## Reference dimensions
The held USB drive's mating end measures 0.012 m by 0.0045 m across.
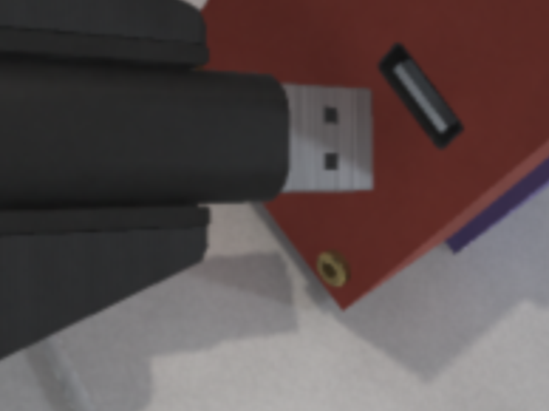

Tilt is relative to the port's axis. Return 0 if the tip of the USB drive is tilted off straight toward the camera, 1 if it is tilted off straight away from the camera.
0
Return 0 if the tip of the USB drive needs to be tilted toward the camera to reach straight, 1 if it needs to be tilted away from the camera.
1
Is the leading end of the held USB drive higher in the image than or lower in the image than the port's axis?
Lower
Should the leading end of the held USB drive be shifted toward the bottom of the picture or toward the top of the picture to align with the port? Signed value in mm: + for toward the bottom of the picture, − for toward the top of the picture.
-1.5
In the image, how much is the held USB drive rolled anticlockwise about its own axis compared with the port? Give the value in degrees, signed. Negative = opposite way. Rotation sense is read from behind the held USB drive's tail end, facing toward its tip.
-27.8
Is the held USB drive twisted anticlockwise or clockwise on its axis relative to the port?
Clockwise
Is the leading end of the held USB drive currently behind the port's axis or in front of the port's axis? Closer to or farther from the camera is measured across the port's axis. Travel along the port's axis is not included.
Behind
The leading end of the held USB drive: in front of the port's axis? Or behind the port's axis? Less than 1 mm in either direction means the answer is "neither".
Behind
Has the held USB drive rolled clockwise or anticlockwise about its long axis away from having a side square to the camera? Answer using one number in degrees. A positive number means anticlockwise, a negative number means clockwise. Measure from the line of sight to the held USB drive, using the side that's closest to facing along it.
2.4
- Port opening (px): (420, 96)
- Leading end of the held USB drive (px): (363, 140)
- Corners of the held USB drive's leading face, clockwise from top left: (352, 91), (372, 88), (374, 190), (353, 190)
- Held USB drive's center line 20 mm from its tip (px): (199, 136)
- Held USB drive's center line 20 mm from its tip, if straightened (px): (233, 207)
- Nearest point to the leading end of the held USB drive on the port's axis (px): (387, 112)
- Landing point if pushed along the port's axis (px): (395, 123)
